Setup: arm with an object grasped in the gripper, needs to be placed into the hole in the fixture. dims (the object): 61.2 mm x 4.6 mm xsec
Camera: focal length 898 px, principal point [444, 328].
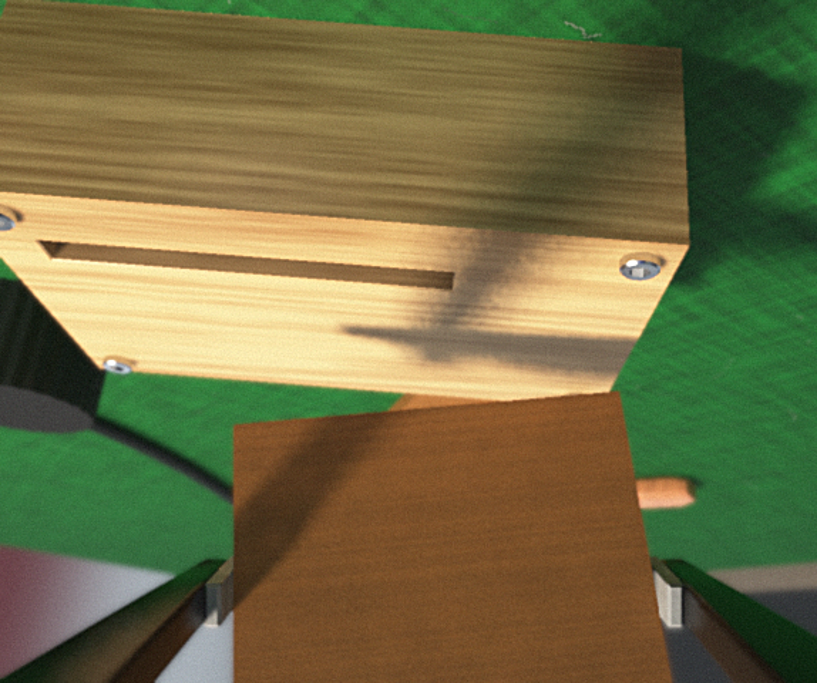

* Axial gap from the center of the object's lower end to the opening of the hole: 15.8 mm
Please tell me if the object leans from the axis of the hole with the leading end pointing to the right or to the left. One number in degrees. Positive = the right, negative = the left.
-10
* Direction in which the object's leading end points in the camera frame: [-0.09, -0.91, 0.41]
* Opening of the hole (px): [248, 266]
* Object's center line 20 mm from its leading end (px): [439, 536]
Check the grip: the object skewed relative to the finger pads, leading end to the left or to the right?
Left
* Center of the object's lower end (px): [428, 411]
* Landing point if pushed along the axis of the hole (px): [436, 322]
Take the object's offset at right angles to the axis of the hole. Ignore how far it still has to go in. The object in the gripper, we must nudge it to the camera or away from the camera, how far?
To the camera, 11.1 mm.
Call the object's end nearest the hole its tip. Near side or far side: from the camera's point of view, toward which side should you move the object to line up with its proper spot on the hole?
Near side
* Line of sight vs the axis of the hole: 64 deg
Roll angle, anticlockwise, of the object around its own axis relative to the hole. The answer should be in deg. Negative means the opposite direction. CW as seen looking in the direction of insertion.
1
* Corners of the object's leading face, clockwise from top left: [233, 424], [619, 390], [614, 400], [239, 432]
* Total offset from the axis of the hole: 32.7 mm
